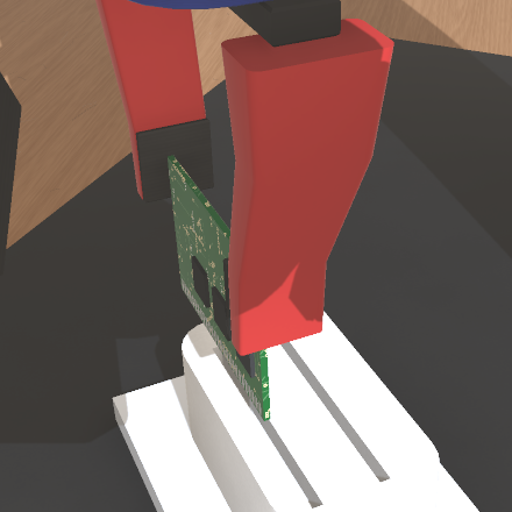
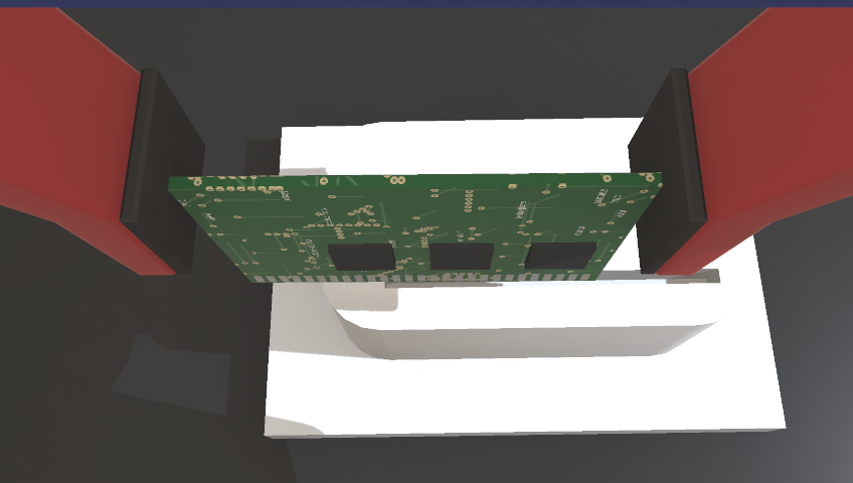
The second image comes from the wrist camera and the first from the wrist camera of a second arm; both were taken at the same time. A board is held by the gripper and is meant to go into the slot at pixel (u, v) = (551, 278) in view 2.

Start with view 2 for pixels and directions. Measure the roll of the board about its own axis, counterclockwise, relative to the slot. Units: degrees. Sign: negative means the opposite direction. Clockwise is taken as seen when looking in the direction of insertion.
-1
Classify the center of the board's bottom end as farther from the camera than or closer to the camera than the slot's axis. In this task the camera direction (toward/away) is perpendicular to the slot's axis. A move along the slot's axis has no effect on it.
closer
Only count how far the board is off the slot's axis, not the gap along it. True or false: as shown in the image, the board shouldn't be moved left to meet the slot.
True
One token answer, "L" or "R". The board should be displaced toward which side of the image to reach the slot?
R
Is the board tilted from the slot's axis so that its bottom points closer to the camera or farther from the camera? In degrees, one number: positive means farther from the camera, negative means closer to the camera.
0
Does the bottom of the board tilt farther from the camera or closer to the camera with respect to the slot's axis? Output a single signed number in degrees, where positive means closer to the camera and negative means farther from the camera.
0
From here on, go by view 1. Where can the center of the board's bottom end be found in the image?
(222, 348)
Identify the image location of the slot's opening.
(262, 418)
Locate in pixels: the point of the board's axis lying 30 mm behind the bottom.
(213, 243)
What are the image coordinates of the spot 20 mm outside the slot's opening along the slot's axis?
(258, 350)
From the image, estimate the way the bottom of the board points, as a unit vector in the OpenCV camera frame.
[0.02, 0.85, 0.53]
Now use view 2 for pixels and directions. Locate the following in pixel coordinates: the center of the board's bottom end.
(422, 277)
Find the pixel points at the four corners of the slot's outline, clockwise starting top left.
(384, 273), (718, 268), (720, 283), (384, 288)
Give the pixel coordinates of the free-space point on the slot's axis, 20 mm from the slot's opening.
(573, 239)
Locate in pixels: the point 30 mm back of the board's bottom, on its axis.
(416, 209)
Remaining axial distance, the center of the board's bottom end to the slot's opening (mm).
4.8 mm
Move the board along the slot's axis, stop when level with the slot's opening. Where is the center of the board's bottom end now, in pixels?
(423, 285)
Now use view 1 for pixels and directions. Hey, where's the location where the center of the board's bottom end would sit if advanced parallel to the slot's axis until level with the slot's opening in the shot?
(223, 363)
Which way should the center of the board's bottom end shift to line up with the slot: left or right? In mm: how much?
right, 8.3 mm
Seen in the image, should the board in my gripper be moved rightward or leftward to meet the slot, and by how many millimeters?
Rightward, 8.3 mm
